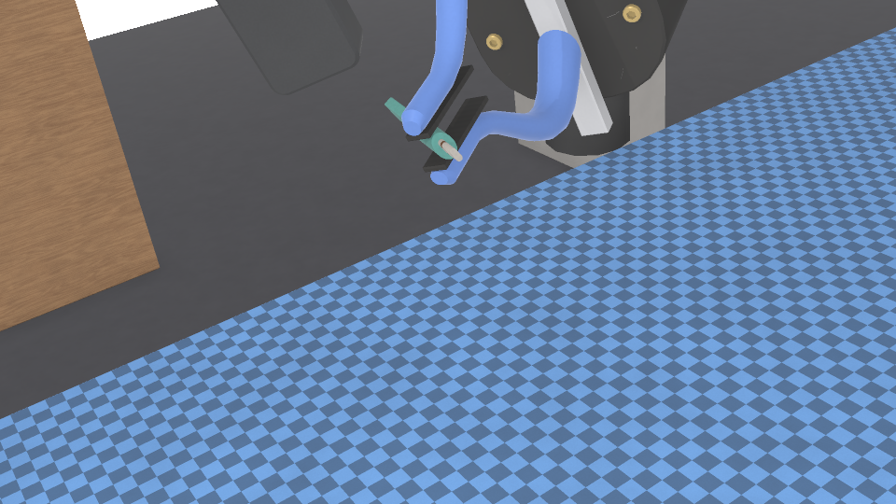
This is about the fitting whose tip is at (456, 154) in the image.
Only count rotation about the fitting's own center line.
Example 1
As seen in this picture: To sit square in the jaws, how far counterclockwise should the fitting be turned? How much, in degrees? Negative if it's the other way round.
-14
